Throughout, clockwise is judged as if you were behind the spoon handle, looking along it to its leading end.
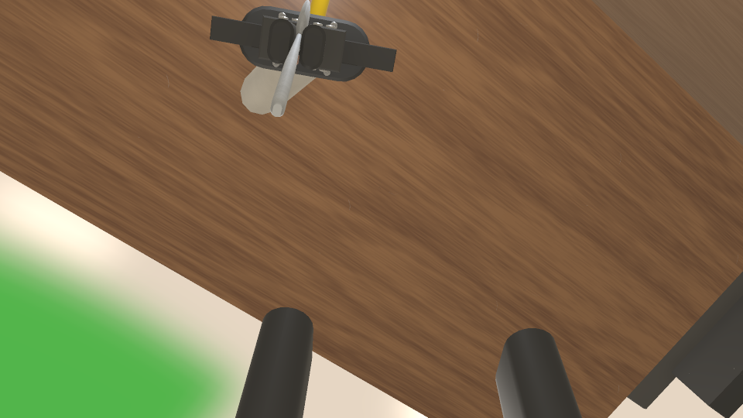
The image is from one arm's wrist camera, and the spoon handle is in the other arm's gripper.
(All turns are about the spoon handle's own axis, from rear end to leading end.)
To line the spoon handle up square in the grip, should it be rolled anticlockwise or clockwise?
Clockwise
